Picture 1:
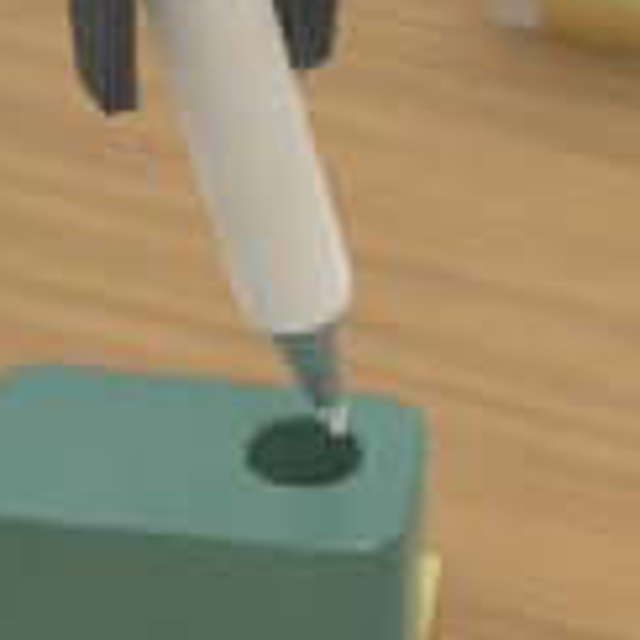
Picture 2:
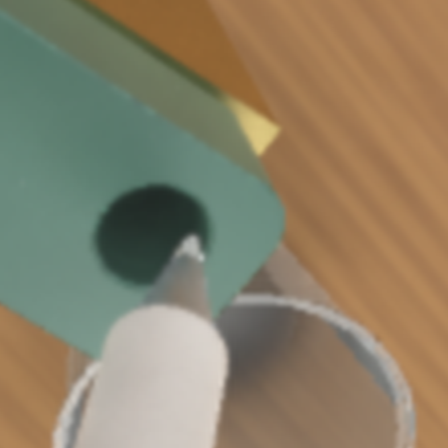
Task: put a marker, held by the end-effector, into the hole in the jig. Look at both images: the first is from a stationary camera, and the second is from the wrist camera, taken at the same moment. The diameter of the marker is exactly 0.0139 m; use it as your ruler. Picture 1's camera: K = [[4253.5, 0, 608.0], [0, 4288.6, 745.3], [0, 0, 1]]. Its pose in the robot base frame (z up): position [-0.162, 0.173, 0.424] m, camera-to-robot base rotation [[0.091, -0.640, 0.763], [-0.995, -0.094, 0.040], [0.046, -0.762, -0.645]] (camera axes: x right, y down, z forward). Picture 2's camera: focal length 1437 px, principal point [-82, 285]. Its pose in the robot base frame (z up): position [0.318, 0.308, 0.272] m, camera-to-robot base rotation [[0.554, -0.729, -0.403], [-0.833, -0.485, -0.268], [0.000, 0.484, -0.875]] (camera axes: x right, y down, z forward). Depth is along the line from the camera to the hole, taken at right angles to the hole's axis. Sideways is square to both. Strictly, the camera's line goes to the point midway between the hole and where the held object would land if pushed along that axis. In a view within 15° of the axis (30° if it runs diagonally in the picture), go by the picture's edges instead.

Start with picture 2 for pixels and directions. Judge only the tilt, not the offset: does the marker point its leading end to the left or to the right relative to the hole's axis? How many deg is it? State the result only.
17° right
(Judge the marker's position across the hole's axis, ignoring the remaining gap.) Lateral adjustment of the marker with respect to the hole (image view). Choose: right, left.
Left
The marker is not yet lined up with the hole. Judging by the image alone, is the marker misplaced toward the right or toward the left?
Toward the right
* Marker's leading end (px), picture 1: [338, 431]
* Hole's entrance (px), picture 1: [303, 449]
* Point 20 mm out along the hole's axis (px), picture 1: [303, 316]
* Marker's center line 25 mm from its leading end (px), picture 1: [296, 293]
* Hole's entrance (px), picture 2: [152, 238]
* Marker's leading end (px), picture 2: [192, 241]
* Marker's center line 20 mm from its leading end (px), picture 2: [171, 329]
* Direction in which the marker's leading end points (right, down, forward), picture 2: [0.27, -0.54, 0.79]
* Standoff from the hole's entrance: 1.1 mm
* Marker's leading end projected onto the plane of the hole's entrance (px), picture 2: [191, 237]
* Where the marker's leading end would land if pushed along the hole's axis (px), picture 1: [338, 438]
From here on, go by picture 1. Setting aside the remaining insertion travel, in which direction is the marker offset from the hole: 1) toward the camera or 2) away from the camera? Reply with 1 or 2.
2
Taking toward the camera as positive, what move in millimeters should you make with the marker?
2.3 mm
